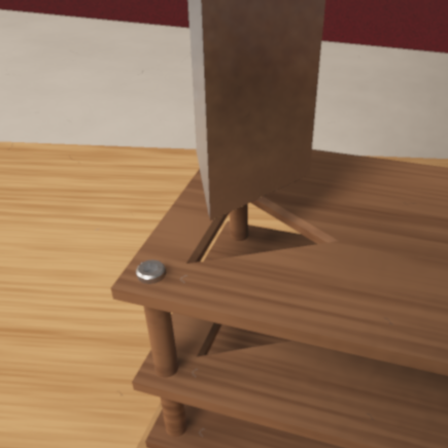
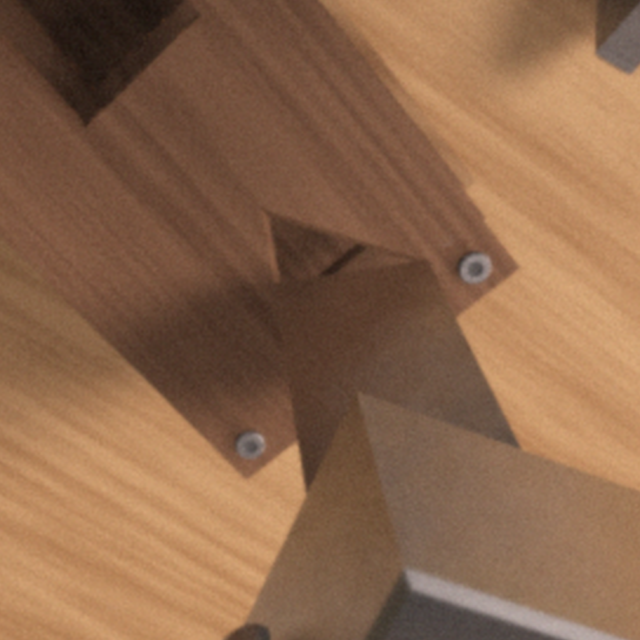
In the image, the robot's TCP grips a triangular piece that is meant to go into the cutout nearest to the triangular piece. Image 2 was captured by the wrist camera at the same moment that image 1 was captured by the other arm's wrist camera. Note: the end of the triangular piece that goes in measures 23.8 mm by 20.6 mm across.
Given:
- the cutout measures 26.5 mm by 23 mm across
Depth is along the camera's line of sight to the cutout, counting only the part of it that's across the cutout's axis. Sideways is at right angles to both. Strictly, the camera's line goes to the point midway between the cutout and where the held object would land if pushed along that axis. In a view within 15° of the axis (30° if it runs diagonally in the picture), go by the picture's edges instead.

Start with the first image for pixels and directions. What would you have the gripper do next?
Twist the triangular piece 27.6° clockwise, as seen from its back end. Shift the triangular piece 2.8 mm right and 1.0 mm away from the camera. Then guide it straight in.
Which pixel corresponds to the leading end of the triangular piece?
[238, 185]
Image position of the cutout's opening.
[254, 226]
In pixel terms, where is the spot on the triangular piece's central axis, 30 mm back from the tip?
[238, 24]
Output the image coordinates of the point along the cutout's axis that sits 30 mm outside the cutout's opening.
[251, 84]
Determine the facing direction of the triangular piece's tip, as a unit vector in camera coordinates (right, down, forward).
[0.00, 0.77, 0.63]
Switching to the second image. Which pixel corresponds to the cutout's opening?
[328, 285]
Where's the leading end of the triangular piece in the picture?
[352, 311]
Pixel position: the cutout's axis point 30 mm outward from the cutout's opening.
[349, 357]
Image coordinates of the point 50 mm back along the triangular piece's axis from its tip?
[395, 450]
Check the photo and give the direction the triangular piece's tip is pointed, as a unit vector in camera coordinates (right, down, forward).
[0.03, -0.54, 0.84]
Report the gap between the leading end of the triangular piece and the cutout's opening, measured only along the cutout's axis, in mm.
10.4 mm
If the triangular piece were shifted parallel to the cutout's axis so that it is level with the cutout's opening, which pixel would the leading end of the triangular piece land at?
[345, 288]
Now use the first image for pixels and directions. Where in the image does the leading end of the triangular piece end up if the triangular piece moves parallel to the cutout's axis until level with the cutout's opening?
[240, 229]
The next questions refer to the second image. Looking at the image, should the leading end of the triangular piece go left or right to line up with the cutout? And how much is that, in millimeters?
Left, 2.5 mm
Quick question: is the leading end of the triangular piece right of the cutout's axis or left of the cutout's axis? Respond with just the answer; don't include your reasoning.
Right
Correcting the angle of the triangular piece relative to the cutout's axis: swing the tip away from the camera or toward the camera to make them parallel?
Toward
